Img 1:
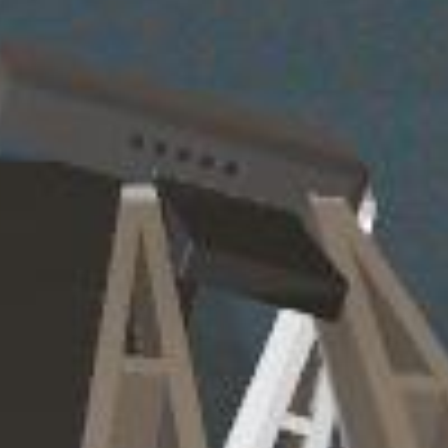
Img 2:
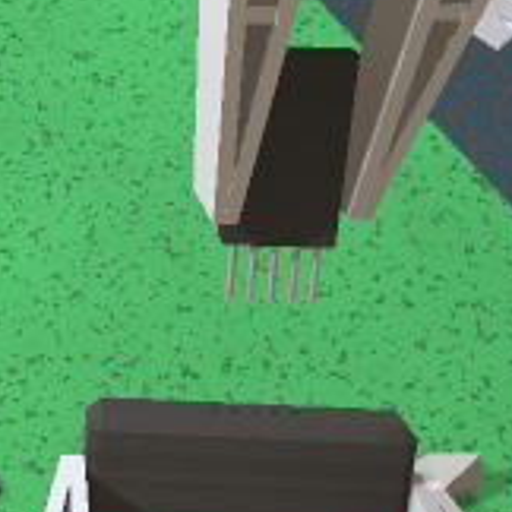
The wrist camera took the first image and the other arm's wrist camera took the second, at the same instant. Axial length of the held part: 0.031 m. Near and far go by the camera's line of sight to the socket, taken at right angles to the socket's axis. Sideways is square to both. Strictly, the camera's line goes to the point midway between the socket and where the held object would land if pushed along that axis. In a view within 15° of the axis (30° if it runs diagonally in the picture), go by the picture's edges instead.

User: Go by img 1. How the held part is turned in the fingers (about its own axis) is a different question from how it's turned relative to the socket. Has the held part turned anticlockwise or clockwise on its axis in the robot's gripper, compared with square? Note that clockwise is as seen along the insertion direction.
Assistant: Clockwise
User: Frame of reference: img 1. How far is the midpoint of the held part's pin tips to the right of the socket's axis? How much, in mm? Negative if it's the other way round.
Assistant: 0
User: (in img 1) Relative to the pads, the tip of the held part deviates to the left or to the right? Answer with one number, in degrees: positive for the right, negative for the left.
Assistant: 0
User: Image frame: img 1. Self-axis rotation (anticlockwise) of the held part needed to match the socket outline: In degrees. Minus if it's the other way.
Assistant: 0
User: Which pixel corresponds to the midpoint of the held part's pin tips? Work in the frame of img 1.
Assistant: (207, 190)
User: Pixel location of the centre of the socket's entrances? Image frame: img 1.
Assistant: (185, 156)
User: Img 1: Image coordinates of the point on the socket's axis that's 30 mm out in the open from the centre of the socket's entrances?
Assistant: (231, 231)
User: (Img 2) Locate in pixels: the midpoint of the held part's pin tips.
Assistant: (269, 299)
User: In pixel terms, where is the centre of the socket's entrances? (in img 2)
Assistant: (257, 411)
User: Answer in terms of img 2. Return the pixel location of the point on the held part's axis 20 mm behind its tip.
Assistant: (286, 143)
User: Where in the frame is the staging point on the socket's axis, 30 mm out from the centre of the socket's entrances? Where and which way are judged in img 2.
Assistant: (282, 184)
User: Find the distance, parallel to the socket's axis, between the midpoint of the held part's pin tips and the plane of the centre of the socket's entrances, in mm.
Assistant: 15 mm
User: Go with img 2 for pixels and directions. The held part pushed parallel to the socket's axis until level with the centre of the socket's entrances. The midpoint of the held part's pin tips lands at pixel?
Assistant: (257, 410)
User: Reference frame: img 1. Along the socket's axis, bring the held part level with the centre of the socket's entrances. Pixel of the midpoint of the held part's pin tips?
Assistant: (185, 154)
